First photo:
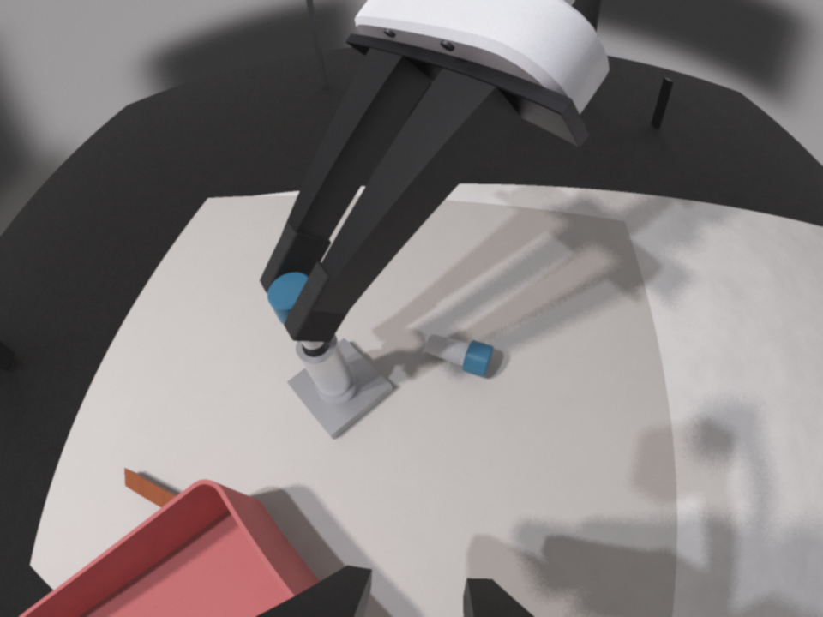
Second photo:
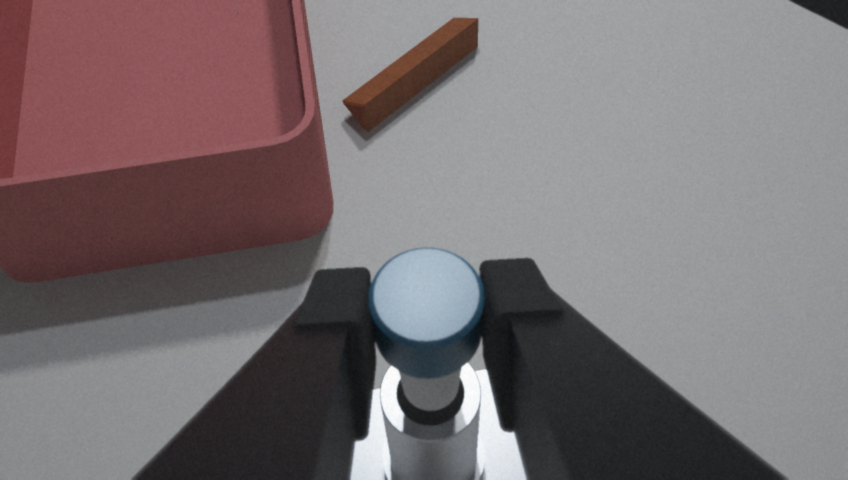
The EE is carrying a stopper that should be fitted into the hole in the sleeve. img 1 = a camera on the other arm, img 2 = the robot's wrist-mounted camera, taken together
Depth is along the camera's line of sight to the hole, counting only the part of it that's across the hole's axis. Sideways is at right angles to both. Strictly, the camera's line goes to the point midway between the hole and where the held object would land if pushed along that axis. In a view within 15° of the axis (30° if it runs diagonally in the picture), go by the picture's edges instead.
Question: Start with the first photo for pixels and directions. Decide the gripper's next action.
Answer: It's lined up and straight, so slide it straight in.
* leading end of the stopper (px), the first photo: [313, 339]
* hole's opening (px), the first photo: [316, 344]
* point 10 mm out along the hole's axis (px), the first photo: [310, 333]
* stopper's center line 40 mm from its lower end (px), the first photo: [289, 288]
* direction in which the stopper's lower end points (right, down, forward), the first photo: [0.06, 0.60, 0.80]
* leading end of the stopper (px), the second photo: [430, 384]
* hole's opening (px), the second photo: [430, 392]
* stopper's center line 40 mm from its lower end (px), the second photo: [426, 293]
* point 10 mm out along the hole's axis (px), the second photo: [429, 373]
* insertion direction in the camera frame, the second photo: [0.03, 0.55, 0.84]
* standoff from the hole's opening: 4.4 mm
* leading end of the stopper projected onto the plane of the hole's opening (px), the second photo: [431, 392]
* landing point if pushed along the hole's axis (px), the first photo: [316, 344]

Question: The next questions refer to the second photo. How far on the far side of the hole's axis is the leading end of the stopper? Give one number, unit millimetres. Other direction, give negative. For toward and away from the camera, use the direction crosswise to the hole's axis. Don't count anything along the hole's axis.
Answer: 0.0
